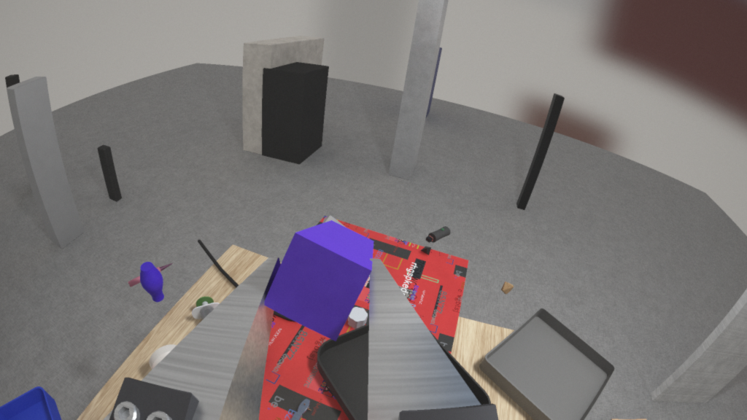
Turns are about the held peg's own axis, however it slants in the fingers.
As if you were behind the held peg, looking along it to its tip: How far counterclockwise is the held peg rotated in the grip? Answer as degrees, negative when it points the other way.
-26
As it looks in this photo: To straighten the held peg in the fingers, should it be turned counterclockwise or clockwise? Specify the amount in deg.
Counterclockwise, 26°
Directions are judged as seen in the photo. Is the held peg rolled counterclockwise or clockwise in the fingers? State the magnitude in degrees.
Clockwise, 26°
